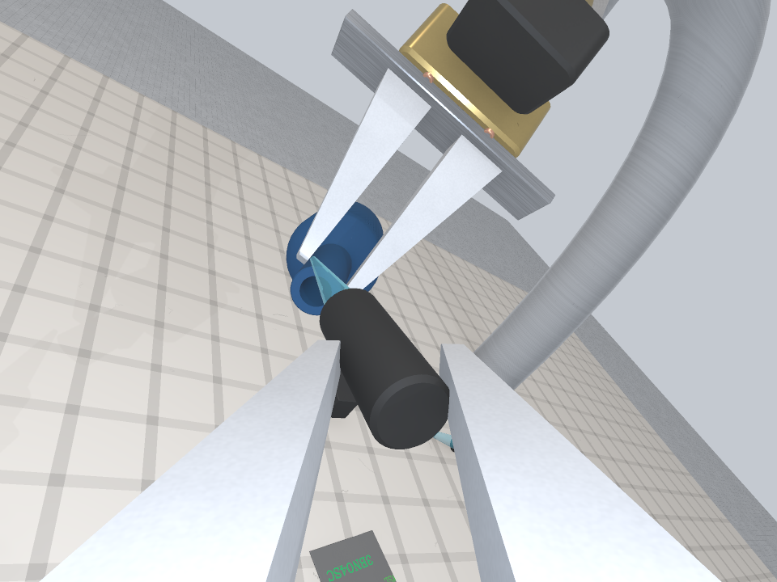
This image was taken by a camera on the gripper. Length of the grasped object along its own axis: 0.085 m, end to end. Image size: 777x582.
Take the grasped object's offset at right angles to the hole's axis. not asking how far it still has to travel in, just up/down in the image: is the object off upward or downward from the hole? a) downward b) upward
b
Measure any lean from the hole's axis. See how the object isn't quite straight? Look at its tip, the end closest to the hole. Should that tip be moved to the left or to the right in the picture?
Right
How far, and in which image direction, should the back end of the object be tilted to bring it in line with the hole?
20° to the left
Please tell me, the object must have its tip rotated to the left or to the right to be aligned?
To the right.
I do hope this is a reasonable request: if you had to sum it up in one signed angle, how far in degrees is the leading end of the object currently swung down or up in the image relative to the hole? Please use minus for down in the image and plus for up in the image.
+8°
